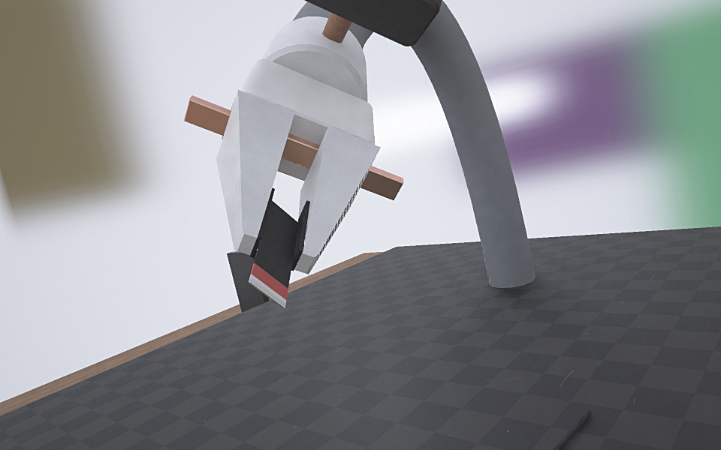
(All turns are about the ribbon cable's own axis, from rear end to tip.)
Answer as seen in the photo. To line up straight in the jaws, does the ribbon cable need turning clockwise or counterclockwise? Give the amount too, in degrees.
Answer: counterclockwise, 24 deg

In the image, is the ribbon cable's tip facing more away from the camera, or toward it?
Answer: toward

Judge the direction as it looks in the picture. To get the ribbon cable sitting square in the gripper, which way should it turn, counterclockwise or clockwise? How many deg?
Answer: counterclockwise, 24 deg

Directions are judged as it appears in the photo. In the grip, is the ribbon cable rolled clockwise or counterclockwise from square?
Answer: clockwise
